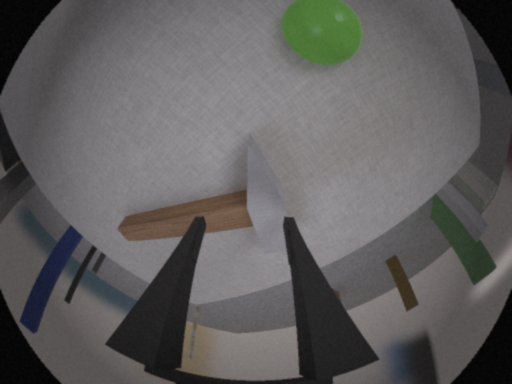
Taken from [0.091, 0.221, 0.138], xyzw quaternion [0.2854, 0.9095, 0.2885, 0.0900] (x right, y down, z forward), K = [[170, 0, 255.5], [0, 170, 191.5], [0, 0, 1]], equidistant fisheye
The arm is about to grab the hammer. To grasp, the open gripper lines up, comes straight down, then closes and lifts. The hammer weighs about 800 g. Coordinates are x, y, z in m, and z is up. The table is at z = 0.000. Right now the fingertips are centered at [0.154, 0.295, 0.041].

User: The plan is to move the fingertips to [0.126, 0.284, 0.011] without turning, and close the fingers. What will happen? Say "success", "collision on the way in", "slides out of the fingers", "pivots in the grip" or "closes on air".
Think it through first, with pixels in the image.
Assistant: Open fingertips: [226, 175] and [300, 175]
Their height above the table: 0.011 m
Way in: clear.
The fingers overlap it by 0.020 m from their tips.
Width at the pads: 0.025 m
Once gripped, the pads press on it about 15° from head-on.
Weight: about 800 g
Center of mass: [258, 211], 0.038 m horizontally from the middle of where it's gripped
That's more twist than the pads can resist.
Answer: pivots in the grip

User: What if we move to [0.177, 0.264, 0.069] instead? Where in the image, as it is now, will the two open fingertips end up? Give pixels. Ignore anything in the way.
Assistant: [149, 233] and [233, 238]

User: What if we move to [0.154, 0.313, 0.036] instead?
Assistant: [220, 228] and [291, 228]

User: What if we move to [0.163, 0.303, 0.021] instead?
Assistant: [209, 214] and [276, 214]

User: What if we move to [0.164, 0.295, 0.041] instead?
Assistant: [197, 224] and [272, 225]

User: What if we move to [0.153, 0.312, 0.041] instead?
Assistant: [219, 231] and [293, 231]

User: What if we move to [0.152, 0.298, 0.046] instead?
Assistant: [207, 225] and [287, 226]

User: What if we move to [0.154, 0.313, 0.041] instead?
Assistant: [219, 232] and [292, 232]
